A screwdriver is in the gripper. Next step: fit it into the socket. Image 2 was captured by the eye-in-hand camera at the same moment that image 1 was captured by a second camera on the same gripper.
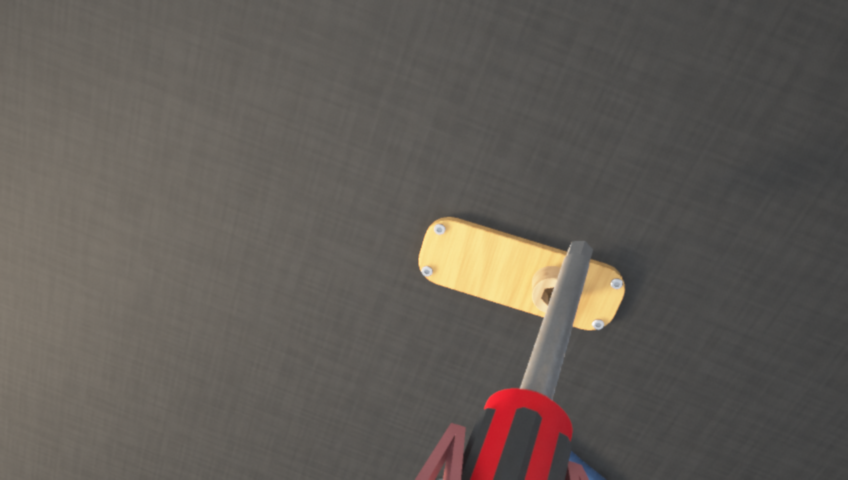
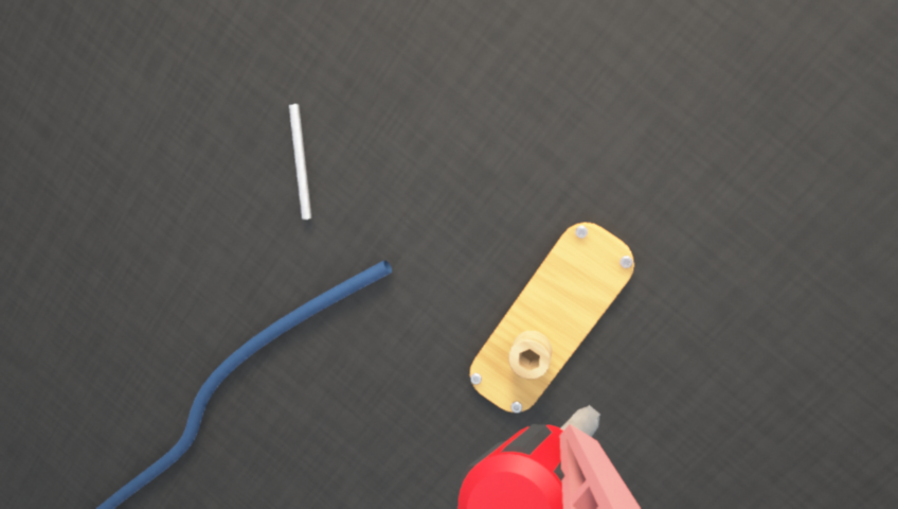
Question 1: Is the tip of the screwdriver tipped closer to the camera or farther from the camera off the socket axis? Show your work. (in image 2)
If it were straight, the screwdriver would be seen about 26° from end-on
It's seen about 12° from end-on
Its tail end leans 26 - 12 = 14° closer to the camera, so its tip points farther from the camera
Final answer: Farther

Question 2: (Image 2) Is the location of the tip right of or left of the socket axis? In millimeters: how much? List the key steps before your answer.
Tip at (588, 417), socket at (529, 360)
Gap along the axis ≈ 14.4 mm
Pushed straight in, it lands at (589, 402)
Its miss has a component of 66.3 px right
Scale that way ≈ 2.41 px/mm
Offset = 66.3 / 2.41 = 27.5 mm
Final answer: Right, 27.5 mm

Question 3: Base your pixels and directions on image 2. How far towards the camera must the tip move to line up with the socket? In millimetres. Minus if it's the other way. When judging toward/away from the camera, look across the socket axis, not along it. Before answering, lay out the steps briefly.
Image 2: tip at (588, 417), socket at (529, 360)
Image 1: tip at (580, 249), socket at (552, 296)
Let g be the gap along the axis, d the offset away from image 2's camera, and s the offset to the right in image 2
s ≈ 27.5 mm
In image 2 it looks 14.5 mm out along the axis: 0.38 g + 0.92 d - 0.12 s = 14.5
In image 1 it looks -17.8 mm out along the axis: 0.48 g - 0.04 d - 0.88 s = -17.8
Solving: g = 14.4 mm, d = 13.4 mm
Final answer: 13.4
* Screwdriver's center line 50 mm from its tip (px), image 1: (554, 333)
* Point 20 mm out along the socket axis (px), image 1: (554, 320)
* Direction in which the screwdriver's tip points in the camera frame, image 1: [0.36, -0.54, 0.76]
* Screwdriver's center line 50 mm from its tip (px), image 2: (567, 443)
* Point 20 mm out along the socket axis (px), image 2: (523, 378)
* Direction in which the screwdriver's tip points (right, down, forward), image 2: [0.33, 0.08, 0.94]
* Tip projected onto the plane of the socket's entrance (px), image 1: (577, 235)

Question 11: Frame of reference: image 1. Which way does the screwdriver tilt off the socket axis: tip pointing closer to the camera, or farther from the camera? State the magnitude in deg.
Closer, 9 degrees

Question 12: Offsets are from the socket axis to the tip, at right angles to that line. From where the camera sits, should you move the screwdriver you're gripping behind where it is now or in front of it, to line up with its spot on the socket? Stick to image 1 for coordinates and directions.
Behind
